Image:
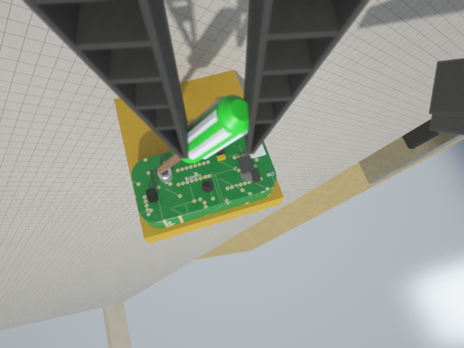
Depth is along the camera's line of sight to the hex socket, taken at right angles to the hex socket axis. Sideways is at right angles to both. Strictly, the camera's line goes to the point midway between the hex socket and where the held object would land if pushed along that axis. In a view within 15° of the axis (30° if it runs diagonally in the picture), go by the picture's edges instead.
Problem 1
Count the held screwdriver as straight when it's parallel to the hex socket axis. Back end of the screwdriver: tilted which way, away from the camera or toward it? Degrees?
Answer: Toward the camera, 19.5°

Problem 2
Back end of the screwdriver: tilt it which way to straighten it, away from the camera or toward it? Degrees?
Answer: Away from the camera, 19.5°

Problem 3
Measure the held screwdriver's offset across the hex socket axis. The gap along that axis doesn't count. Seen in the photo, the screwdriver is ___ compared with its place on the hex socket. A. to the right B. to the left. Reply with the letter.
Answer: B

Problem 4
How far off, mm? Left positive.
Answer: 1 mm

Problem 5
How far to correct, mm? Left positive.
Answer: -1 mm

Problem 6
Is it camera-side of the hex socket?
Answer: No.

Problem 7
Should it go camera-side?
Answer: Yes.

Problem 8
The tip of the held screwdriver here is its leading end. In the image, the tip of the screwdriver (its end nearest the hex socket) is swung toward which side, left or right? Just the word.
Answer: left
